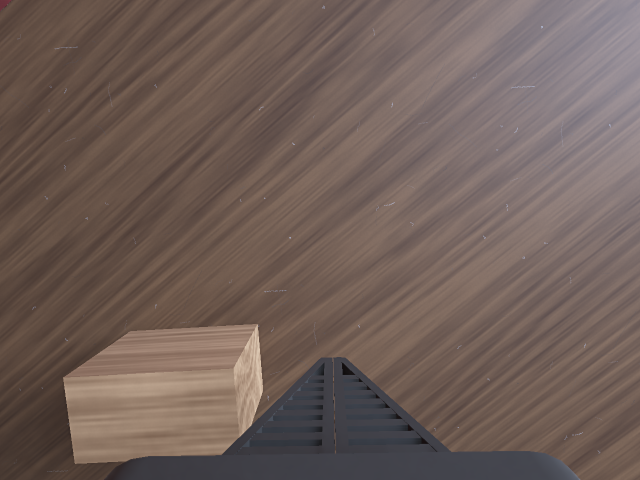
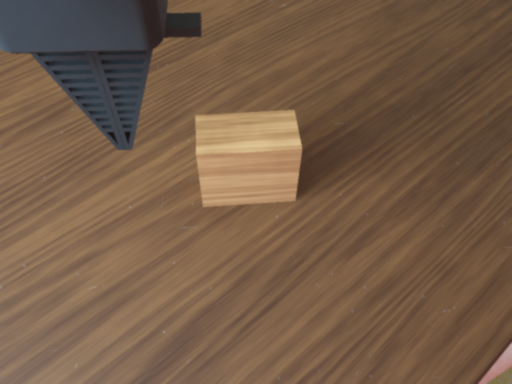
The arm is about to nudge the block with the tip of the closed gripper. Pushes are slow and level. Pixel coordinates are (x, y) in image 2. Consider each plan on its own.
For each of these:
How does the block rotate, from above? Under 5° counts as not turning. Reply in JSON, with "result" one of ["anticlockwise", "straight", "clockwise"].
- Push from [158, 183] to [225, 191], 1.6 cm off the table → {"result": "anticlockwise"}
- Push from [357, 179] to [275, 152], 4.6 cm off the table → {"result": "straight"}
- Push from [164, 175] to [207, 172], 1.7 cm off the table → {"result": "straight"}
